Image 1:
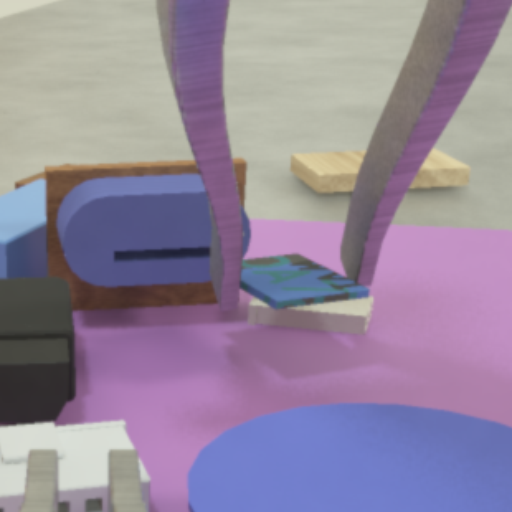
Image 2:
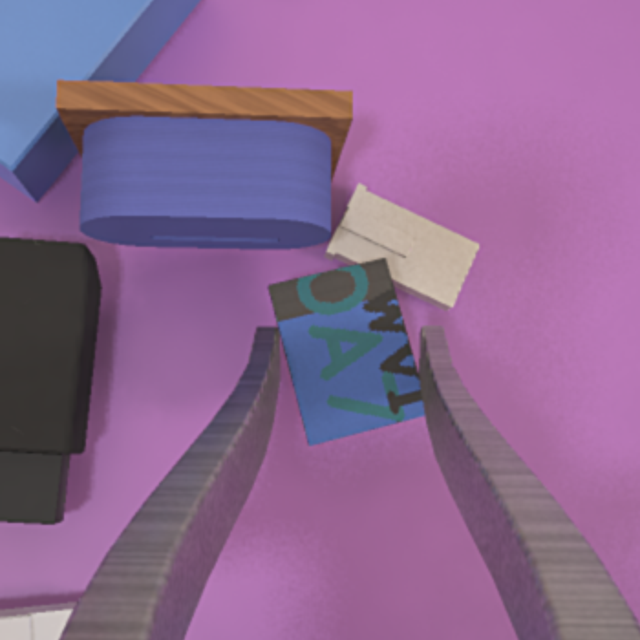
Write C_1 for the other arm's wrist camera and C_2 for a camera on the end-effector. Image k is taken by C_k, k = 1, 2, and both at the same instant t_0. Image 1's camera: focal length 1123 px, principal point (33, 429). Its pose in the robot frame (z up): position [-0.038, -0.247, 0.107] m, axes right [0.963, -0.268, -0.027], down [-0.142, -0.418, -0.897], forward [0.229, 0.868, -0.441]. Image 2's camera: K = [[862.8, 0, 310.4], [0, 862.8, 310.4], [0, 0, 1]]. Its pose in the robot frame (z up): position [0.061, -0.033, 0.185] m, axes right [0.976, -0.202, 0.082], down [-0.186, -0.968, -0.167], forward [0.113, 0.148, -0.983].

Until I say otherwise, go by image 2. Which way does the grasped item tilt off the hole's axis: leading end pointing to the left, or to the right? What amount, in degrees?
left, 15°
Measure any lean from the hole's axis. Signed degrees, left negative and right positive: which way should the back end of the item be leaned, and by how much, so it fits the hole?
-15°
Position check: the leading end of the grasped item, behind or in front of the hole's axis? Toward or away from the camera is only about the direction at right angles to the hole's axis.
behind
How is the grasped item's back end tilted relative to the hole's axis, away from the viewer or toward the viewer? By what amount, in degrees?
toward, 1°
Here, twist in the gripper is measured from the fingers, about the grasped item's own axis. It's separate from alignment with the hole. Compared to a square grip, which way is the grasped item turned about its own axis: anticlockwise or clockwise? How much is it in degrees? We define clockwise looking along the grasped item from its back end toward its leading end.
clockwise, 8°
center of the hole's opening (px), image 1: (162, 254)
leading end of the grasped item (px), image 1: (254, 261)
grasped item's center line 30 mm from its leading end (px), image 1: (318, 296)
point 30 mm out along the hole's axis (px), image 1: (184, 293)
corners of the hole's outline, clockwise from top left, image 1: (113, 251), (211, 246), (211, 257), (113, 262)
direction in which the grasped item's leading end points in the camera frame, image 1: [-0.32, -0.39, 0.86]
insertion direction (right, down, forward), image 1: [-0.07, -0.44, 0.90]
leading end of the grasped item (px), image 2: (326, 271)
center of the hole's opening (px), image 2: (214, 239)
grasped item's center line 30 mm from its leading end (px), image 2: (367, 420)
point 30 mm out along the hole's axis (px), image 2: (211, 393)
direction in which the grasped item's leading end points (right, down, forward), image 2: [-0.25, -0.95, 0.16]
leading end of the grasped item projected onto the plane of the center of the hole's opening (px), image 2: (326, 243)
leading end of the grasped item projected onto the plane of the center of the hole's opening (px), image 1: (248, 254)
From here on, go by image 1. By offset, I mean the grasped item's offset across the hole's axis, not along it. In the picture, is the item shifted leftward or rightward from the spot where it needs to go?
It's shifted rightward.
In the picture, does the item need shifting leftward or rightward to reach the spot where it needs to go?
It needs shifting leftward.
